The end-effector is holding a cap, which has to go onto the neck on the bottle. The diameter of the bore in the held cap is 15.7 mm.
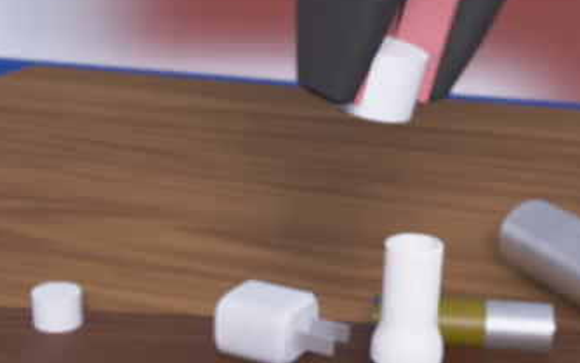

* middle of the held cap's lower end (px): (366, 106)
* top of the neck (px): (414, 243)
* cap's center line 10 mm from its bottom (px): (379, 60)
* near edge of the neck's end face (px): (414, 252)
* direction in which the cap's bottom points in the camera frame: [-0.21, 0.87, 0.45]
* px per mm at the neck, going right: 4.1
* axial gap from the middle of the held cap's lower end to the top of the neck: 3.86 cm
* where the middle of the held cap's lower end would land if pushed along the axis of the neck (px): (357, 276)
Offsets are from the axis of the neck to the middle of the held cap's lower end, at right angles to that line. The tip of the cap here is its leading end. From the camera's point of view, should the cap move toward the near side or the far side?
Toward the far side.
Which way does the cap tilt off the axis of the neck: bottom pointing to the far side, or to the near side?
far side
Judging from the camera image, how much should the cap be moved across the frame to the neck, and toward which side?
12.7 mm toward the right
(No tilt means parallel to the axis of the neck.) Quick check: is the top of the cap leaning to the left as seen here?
No.
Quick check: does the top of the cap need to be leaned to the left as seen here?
Yes.
